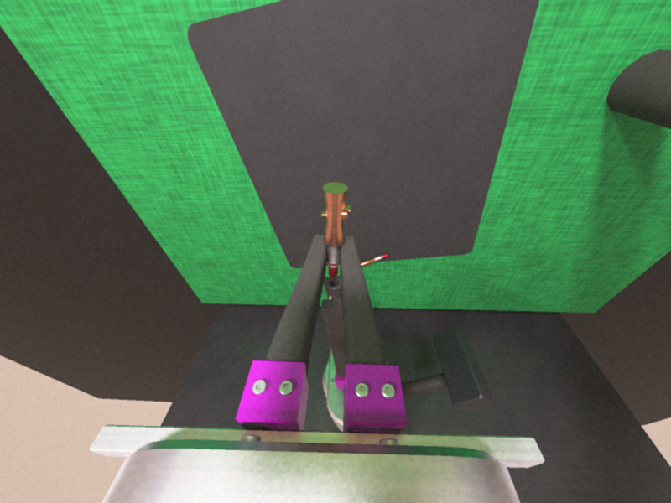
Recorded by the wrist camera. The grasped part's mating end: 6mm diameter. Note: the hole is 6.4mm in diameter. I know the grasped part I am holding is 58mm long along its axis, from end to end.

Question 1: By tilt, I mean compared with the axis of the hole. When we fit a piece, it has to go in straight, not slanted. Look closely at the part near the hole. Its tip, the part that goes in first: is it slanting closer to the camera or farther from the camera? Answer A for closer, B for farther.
B
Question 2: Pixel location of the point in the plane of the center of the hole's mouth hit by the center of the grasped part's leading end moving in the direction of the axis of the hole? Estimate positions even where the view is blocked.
(334, 280)
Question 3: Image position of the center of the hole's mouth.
(334, 282)
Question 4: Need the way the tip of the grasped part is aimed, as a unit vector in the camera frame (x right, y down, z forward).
[-0.04, 0.76, 0.65]
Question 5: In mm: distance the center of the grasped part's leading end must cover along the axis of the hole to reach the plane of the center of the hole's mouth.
6.3 mm
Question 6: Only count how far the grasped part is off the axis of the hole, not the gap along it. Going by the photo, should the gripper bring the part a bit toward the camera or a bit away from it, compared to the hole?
A bit toward the camera, 1.9 mm.
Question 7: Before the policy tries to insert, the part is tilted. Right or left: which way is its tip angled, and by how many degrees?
Left, 10.7 degrees
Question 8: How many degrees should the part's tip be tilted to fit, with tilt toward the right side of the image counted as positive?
10.7°
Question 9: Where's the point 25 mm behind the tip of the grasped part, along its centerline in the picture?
(334, 242)
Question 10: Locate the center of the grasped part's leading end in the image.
(333, 273)
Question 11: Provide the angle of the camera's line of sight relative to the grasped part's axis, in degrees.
44.1
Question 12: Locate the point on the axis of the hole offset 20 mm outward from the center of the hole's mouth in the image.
(328, 259)
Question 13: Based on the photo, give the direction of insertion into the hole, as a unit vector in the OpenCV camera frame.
[0.15, 0.76, 0.64]
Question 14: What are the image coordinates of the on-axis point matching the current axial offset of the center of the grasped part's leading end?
(332, 276)
